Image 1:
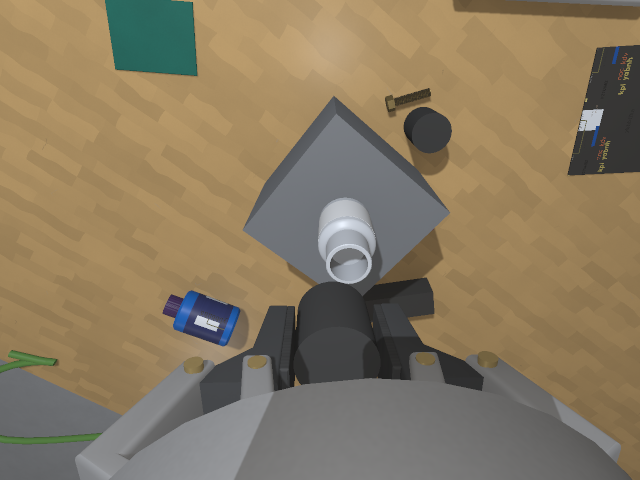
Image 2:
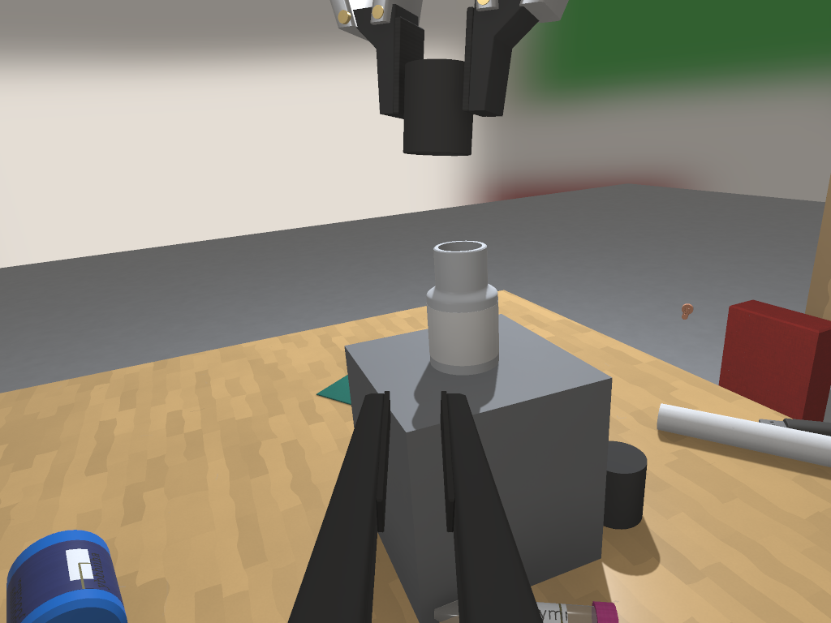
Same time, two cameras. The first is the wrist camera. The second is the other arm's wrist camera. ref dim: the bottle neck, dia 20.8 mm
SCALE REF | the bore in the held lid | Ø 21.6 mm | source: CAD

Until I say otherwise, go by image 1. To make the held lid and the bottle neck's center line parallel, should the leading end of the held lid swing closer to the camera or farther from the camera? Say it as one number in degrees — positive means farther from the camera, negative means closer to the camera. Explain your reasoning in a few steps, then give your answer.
If it were straight, the held lid would be seen about 37° from end-on
It's seen about 30° from end-on
Its tail end leans 37 - 30 = 7° closer to the camera, so its leading end points farther from the camera
So: -7

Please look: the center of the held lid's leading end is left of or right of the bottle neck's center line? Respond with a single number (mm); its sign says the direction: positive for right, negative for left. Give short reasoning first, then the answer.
Leading end at (332, 312), bottle neck at (348, 264)
Gap along the axis ≈ 34.7 mm
Pushed straight on, it lands at (331, 265)
Its miss has a component of 17.6 px left
Scale that way ≈ 2.24 px/mm
Offset = 17.6 / 2.24 = 7.9 mm
So: -7.9

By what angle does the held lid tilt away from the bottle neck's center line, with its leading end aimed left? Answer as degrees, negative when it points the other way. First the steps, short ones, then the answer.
Leading end at (332, 312)
30 mm back along its center line: (336, 364)
If it were straight, that would be at (333, 374)
The difference has a component of 4.4 px right
At about 3.39 px/mm, that's 4.4 / 3.39 = 1.3 mm
Its tail end leans asin(1.3 / 30) = 2° that way, so its leading end points left
So: 2
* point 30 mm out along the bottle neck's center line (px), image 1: (352, 304)
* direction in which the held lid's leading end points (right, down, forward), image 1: [-0.02, -0.32, 0.95]
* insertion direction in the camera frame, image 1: [0.02, -0.44, 0.90]
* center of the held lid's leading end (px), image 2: (437, 154)
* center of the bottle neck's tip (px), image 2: (460, 246)
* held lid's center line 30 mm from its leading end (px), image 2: (440, 67)
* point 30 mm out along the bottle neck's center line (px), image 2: (456, 166)
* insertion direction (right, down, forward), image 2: [0.07, 0.94, 0.33]
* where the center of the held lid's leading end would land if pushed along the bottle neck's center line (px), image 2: (441, 245)

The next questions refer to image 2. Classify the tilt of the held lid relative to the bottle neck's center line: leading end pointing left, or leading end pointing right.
left

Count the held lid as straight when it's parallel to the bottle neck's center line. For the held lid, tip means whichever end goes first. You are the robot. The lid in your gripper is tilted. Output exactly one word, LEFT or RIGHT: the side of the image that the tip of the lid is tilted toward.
LEFT
